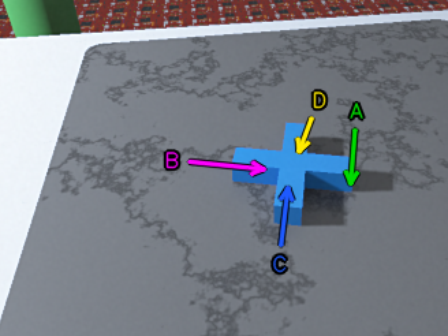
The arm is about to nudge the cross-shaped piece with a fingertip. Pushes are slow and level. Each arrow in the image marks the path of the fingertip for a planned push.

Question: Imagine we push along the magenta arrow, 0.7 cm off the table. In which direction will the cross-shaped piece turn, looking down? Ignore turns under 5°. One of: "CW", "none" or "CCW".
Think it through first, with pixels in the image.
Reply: The push goes from (189, 161) to (263, 169).
In the image, it goes mostly right.
The center of mass is at (292, 169).
The push's line passes through the center of mass.
Pushing right, through the center of mass, slides it with almost no turn.
Answer: none
